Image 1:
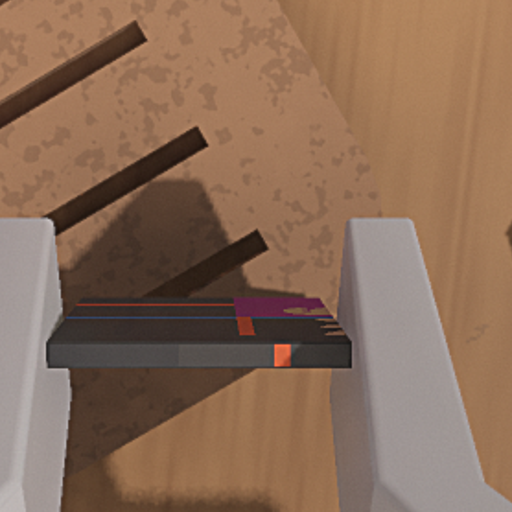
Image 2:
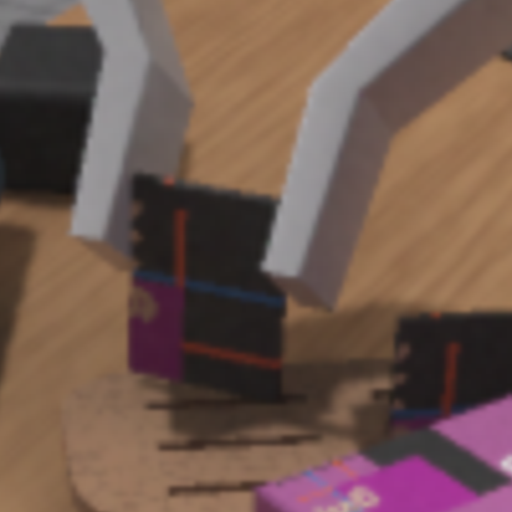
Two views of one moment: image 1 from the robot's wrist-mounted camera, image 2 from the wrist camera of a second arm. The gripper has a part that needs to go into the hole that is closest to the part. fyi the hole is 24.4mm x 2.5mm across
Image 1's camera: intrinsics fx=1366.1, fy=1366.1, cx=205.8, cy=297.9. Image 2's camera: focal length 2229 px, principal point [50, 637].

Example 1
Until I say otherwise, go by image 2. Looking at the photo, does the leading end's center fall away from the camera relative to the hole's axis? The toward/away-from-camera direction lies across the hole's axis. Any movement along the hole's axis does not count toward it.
yes
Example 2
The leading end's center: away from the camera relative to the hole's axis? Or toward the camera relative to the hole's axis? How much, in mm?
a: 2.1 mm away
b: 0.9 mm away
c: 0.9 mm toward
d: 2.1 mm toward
a
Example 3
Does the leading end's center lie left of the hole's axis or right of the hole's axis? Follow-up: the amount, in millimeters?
3.6 mm left
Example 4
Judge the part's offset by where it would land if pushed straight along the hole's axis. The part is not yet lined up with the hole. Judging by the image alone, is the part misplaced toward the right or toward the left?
Toward the left
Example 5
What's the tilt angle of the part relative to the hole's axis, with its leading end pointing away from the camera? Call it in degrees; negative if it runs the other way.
0
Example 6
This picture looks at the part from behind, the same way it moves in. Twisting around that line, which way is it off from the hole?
Clockwise.
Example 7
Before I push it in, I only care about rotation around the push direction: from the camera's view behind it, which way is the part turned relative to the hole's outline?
Clockwise
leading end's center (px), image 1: [200, 307]
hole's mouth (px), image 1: [161, 298]
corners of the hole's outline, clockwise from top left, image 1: [53, 347], [257, 228], [269, 249], [65, 368]
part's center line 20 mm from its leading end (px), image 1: [199, 334]
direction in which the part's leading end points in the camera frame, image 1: [0.00, -0.11, 0.99]
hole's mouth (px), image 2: [226, 402]
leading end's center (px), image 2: [203, 384]
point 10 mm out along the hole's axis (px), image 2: [229, 343]
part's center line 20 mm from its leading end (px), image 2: [207, 264]
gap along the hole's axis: 1.7 mm
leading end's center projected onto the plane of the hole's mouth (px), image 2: [203, 394]
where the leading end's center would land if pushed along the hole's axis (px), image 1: [200, 305]
